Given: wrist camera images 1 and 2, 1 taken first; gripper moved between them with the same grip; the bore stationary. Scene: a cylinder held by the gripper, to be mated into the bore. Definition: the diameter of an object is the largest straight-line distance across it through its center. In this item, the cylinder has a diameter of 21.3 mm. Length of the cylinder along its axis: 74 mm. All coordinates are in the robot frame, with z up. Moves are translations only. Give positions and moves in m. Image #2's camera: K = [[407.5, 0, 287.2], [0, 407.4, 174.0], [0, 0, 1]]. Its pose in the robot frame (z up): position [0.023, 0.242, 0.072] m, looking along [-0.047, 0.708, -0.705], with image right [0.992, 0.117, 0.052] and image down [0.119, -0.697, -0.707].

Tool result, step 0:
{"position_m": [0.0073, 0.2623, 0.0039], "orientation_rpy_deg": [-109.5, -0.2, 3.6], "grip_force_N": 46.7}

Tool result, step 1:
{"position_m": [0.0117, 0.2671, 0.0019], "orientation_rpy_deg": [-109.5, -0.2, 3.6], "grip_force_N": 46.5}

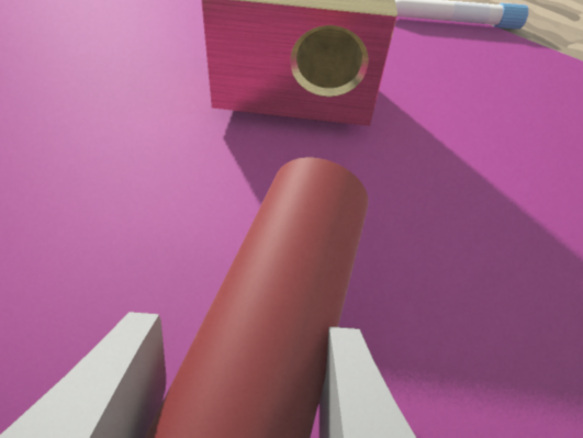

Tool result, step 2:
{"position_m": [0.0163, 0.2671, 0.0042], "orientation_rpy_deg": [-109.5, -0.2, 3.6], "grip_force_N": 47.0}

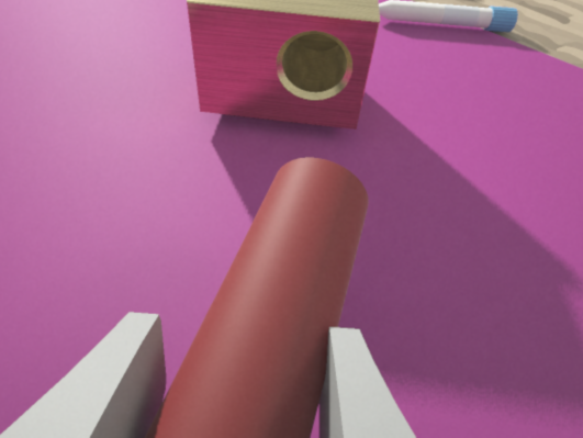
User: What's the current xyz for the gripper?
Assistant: [0.0163, 0.2671, 0.0042]

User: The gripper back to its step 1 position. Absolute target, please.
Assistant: [0.0117, 0.2671, 0.0019]

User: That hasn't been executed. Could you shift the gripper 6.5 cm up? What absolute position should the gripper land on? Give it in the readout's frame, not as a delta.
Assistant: [0.0163, 0.2671, 0.0692]
